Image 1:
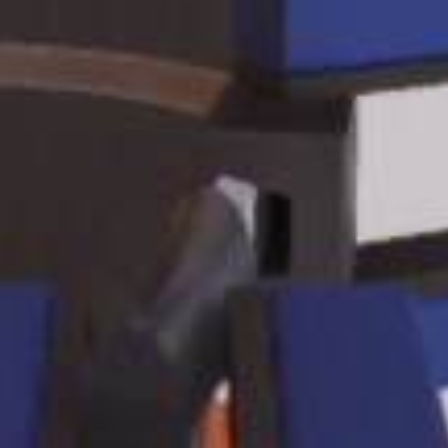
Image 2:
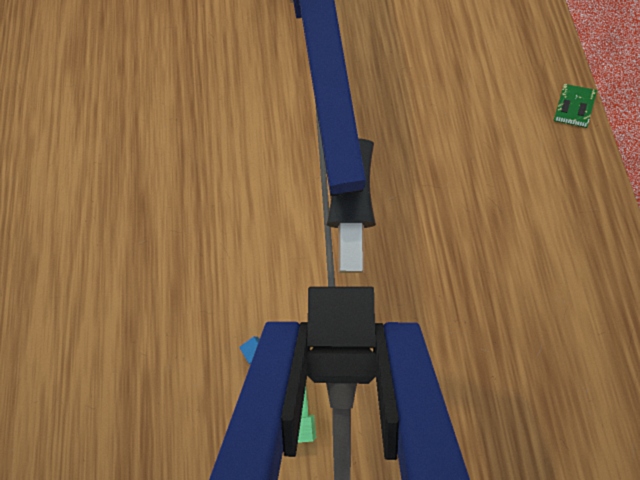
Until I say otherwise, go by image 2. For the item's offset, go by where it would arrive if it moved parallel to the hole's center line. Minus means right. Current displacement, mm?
-2.8 mm
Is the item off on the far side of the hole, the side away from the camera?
Yes
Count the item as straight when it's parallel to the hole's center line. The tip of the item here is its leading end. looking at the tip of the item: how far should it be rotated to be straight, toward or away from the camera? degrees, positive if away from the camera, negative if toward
+2°
